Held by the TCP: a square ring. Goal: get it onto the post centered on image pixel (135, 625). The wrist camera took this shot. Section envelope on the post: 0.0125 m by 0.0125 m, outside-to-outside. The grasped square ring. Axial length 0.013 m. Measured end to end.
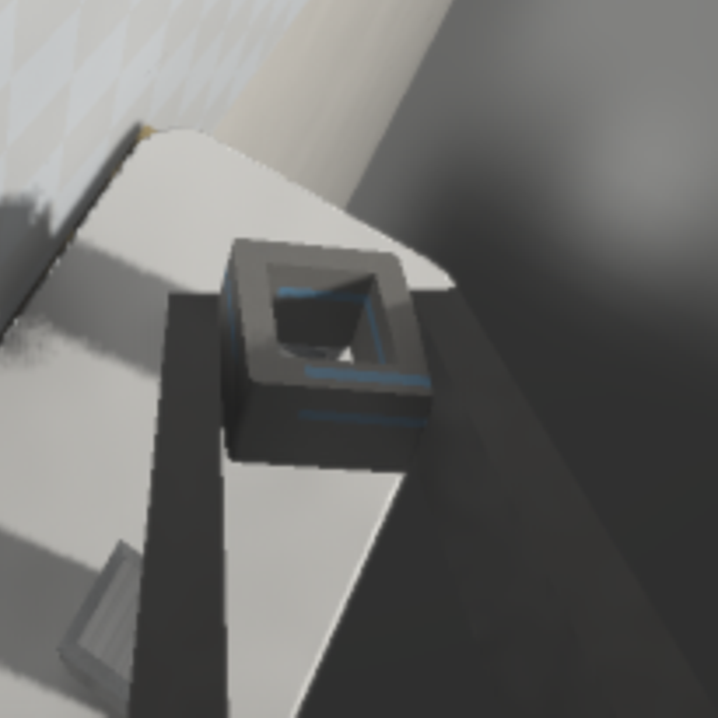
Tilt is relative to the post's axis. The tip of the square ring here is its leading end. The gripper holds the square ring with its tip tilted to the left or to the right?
The tip is tilted to the left.
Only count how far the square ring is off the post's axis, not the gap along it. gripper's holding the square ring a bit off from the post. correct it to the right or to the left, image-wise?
to the left
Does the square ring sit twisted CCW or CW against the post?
It sits twisted 32° CCW.
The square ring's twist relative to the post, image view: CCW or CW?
CCW
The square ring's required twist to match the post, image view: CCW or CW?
CW
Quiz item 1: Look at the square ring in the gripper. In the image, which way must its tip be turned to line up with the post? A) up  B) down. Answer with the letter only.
A
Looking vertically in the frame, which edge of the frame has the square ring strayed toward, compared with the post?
The top edge
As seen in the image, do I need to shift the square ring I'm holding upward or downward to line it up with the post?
downward
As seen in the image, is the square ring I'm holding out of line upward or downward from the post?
upward
